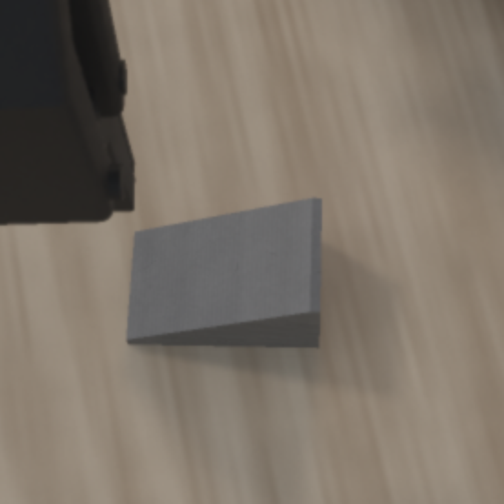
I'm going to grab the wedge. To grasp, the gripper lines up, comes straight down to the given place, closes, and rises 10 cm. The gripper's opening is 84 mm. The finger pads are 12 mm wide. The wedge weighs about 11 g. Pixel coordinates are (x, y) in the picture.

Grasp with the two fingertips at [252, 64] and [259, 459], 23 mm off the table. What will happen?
The fingers miss it, and close on air.
